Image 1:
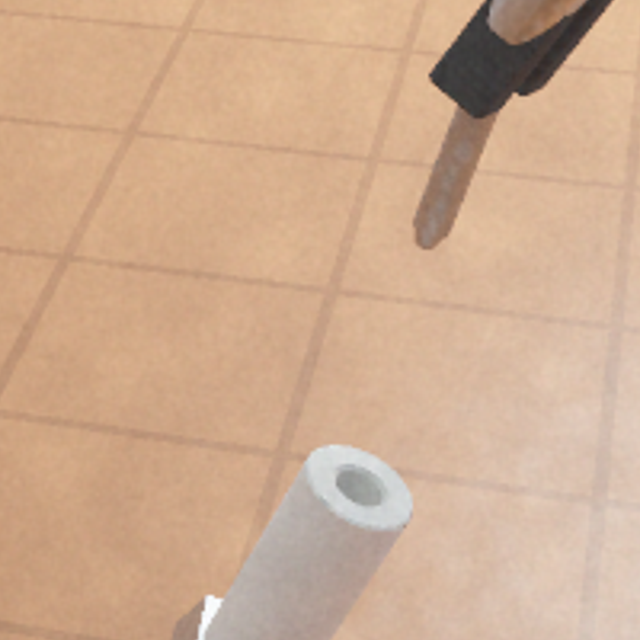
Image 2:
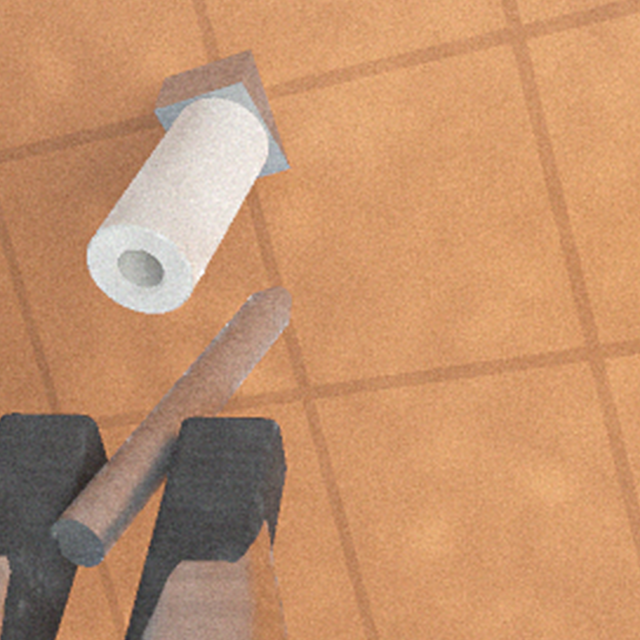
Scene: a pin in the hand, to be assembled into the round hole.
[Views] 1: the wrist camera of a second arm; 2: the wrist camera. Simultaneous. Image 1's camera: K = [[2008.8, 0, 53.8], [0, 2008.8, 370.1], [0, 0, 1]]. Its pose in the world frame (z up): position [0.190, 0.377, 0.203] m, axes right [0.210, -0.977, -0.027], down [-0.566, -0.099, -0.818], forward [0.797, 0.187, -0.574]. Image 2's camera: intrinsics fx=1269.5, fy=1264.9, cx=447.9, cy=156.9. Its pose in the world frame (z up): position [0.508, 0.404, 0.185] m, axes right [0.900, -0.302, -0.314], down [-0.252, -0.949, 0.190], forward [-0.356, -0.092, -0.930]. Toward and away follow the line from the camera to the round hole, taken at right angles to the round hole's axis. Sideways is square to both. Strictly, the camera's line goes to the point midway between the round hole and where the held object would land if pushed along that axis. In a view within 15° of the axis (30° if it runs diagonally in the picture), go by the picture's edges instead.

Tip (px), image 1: (424, 243)
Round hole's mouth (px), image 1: (360, 485)
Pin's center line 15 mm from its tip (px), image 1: (458, 157)
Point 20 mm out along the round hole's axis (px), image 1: (429, 376)
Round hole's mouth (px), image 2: (138, 271)
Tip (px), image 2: (280, 296)
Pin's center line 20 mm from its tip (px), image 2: (199, 395)
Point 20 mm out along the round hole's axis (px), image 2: (78, 366)
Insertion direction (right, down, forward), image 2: [0.18, -0.53, 0.83]
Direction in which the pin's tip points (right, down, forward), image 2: [0.31, -0.42, 0.85]
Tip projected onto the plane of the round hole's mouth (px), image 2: (324, 203)
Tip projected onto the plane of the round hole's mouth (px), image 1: (363, 346)
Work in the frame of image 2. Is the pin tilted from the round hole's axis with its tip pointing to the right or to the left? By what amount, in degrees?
10° right
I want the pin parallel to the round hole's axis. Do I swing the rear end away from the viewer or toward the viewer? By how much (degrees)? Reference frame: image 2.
2° away
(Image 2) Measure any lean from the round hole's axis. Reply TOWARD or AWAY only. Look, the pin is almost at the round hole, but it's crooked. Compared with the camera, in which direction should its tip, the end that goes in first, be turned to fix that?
TOWARD
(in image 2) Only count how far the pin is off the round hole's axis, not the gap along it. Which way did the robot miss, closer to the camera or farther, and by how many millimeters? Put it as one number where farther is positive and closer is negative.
-26 mm
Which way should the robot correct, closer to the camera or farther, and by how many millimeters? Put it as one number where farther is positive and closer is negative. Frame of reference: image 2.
+26 mm
